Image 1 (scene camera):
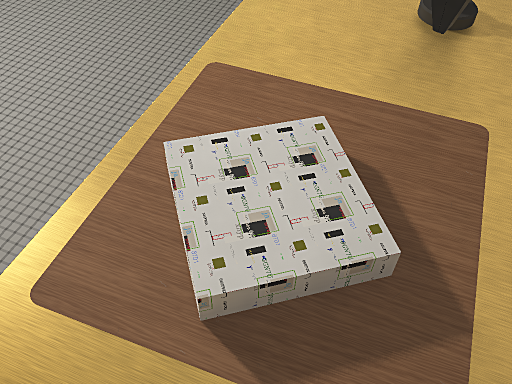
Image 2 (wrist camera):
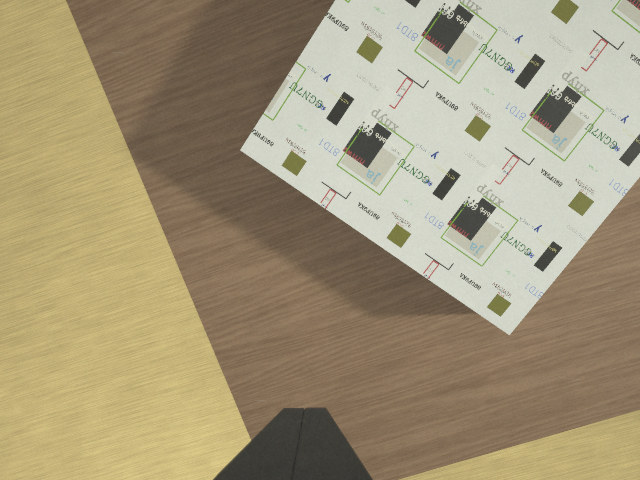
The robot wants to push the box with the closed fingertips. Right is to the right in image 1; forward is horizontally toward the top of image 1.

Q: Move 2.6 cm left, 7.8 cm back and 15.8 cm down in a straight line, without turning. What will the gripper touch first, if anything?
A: Nothing
